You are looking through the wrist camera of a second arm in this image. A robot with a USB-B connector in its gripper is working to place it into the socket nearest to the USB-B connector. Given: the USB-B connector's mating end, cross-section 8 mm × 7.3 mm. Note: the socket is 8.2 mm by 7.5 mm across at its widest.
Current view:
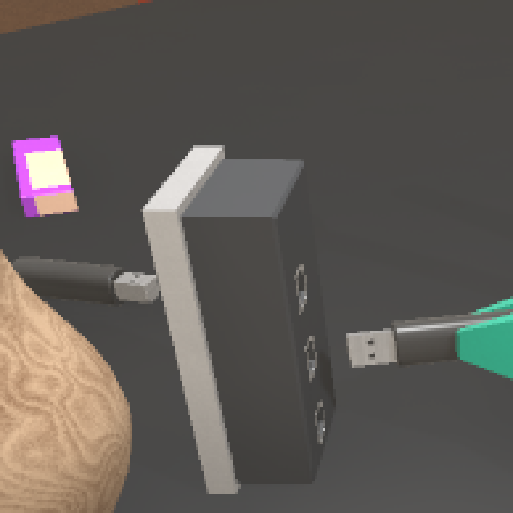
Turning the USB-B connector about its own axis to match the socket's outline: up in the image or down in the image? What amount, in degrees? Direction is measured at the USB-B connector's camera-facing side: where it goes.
Hard to tell from this view: probably between 11° up and 29° down. I'd look again from closer, or from another side.

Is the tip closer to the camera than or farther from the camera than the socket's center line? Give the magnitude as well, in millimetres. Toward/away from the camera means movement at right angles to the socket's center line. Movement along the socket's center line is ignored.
Can't tell exactly from this view: somewhere between 3.0 mm closer and 11.0 mm farther. A closer look or another angle would help.

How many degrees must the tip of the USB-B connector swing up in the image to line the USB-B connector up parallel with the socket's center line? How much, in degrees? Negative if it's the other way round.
7

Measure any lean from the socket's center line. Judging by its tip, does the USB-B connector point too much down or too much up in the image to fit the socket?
down

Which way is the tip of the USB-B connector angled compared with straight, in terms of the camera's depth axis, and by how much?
Toward the camera, 11°

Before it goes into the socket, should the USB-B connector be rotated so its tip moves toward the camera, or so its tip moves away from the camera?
It should be rotated so its tip moves away from the camera.

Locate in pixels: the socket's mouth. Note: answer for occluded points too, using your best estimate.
[311, 356]

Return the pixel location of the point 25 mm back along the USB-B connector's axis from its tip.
[442, 339]

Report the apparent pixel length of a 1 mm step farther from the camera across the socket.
0.8

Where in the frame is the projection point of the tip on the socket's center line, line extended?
[345, 357]

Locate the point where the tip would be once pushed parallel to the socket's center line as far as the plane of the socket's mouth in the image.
[314, 349]

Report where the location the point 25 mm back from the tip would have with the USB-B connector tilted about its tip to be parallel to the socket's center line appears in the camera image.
[443, 349]
